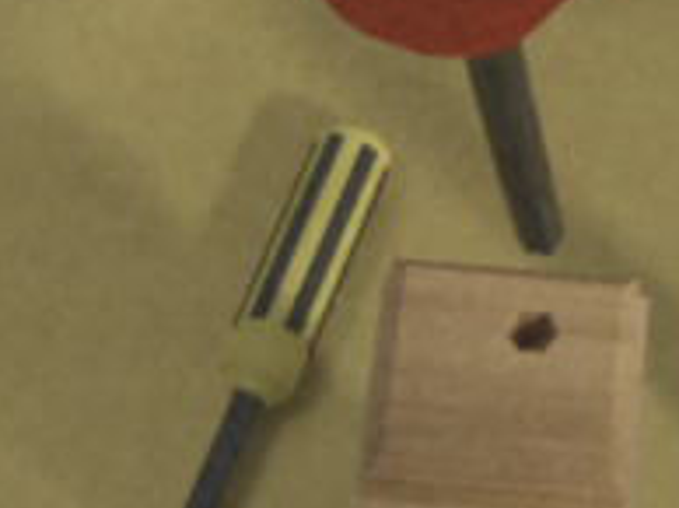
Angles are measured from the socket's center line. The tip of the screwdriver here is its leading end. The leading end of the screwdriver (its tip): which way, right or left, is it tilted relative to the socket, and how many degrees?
Right, 7°
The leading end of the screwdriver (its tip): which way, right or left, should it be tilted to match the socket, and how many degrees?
Left, 7°
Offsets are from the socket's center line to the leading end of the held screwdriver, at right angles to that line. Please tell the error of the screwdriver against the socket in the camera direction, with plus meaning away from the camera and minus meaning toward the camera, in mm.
-5.9 mm
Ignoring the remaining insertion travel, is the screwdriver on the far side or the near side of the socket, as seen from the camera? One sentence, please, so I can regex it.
It is on the near side.
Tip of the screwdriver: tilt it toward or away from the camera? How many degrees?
Toward, 6°
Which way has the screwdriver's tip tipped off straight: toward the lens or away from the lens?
Away from the lens, by 6°.
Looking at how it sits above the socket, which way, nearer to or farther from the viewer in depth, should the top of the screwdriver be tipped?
Away from the viewer
